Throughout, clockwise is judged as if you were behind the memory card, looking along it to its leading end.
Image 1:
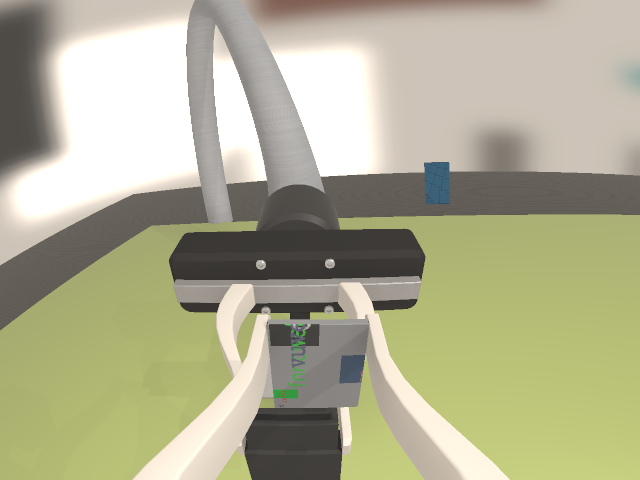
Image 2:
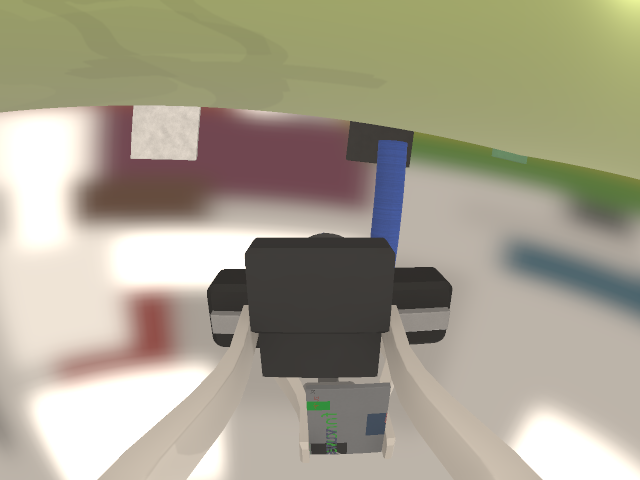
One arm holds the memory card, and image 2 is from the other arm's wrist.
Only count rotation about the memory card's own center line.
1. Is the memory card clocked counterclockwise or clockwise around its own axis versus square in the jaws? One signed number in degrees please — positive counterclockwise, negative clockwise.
+2
